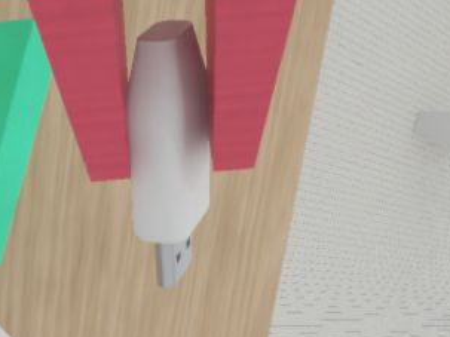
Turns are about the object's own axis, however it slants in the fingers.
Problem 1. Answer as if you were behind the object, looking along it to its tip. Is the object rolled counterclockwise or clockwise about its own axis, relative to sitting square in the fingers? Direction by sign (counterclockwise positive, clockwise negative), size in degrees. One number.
-21
